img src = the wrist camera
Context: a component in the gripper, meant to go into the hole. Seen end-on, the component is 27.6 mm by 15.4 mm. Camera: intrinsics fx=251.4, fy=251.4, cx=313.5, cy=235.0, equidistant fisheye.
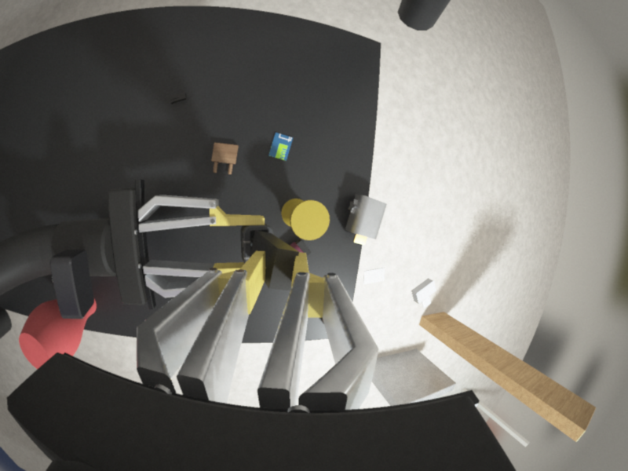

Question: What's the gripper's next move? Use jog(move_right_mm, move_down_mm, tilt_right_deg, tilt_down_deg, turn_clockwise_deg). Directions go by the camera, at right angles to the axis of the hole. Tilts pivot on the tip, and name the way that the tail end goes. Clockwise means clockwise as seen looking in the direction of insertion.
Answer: jog(0.0, 0.4, 0, 0, -13)
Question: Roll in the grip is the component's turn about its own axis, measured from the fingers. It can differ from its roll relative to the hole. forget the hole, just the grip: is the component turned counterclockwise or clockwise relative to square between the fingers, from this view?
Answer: clockwise
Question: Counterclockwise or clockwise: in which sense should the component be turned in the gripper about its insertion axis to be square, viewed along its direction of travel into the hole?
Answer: Counterclockwise
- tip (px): [260, 245]
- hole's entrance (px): [259, 245]
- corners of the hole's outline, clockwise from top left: [250, 231], [267, 230], [268, 259], [251, 260]
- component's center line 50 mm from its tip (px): [273, 259]
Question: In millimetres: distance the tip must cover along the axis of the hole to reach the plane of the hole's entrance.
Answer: Can't tell exactly from this far: about 0 to 7 mm. A closer look would settle it.
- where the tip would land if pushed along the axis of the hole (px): [259, 245]
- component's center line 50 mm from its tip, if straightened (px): [273, 259]
